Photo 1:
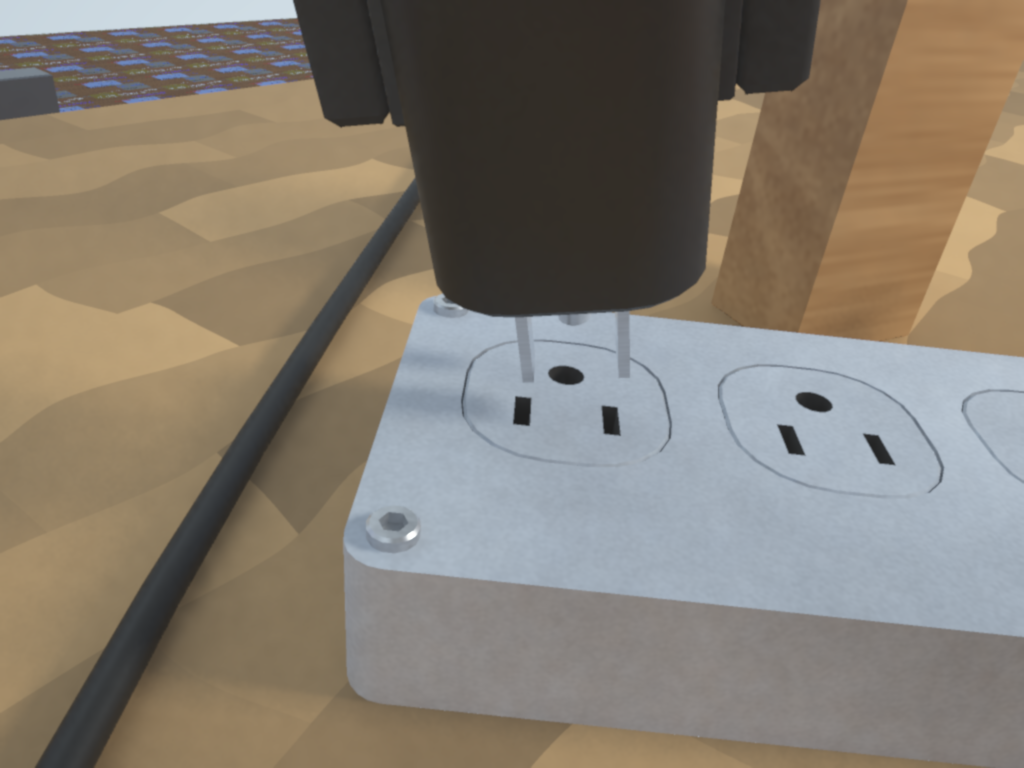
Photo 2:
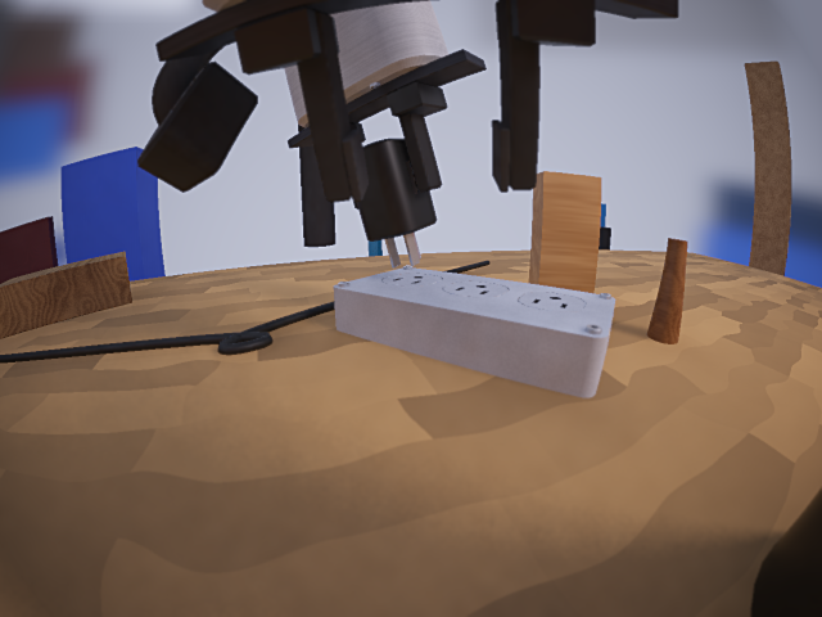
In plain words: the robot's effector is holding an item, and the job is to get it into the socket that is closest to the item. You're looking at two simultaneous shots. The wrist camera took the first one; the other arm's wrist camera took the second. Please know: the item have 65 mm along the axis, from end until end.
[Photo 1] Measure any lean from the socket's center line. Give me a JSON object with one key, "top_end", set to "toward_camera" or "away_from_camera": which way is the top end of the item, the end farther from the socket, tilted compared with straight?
{"top_end": "toward_camera"}
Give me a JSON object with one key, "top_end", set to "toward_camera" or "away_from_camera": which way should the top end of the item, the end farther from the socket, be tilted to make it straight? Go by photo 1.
{"top_end": "away_from_camera"}
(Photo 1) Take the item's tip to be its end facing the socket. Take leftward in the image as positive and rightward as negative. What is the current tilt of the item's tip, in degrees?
-10°
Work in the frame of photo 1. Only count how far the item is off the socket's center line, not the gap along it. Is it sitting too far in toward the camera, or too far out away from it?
Too far in toward the camera
